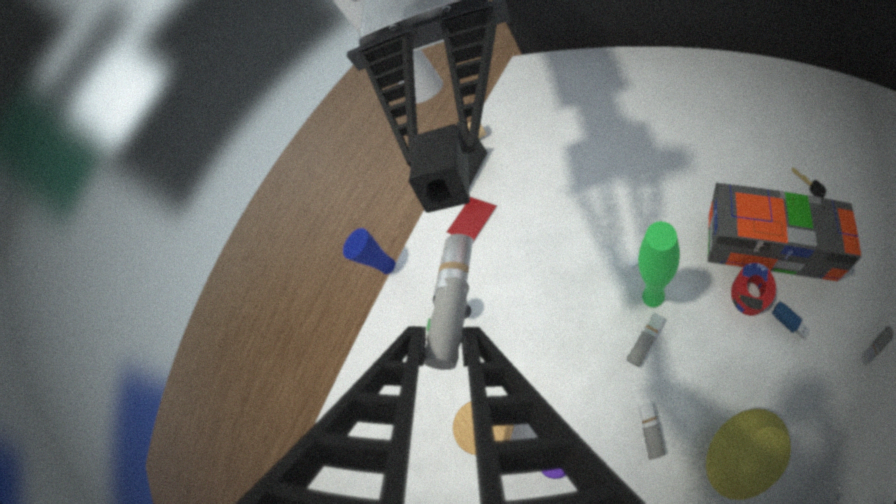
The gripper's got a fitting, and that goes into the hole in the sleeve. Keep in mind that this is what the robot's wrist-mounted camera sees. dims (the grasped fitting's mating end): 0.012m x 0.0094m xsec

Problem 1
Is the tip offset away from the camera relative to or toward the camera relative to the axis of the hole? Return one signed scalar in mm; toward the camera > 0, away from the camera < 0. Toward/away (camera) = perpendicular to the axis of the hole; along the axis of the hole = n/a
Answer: -7.3
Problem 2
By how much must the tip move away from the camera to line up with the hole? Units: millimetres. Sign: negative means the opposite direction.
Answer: -7.3
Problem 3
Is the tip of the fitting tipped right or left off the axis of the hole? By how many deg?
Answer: right, 8°
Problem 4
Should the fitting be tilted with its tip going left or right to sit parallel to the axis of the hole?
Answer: left
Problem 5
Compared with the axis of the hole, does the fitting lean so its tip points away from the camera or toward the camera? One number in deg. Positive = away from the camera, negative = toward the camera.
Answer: -3
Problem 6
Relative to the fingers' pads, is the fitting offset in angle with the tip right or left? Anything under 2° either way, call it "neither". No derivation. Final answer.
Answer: right
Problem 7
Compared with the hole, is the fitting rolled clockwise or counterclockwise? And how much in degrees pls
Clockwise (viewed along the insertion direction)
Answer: clockwise, 32°
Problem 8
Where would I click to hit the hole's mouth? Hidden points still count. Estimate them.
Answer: (439, 191)
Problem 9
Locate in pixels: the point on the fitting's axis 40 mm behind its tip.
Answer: (442, 349)
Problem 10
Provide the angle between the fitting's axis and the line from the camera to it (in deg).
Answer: 54°
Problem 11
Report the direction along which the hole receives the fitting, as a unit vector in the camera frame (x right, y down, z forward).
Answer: [0.02, -0.77, 0.64]
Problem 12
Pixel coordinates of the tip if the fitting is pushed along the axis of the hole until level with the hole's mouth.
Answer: (460, 205)
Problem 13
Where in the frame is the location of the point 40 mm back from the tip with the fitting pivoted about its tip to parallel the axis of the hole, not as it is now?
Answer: (461, 348)
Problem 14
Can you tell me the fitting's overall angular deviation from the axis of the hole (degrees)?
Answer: 9°
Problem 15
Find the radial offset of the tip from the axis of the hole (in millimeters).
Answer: 11.0 mm
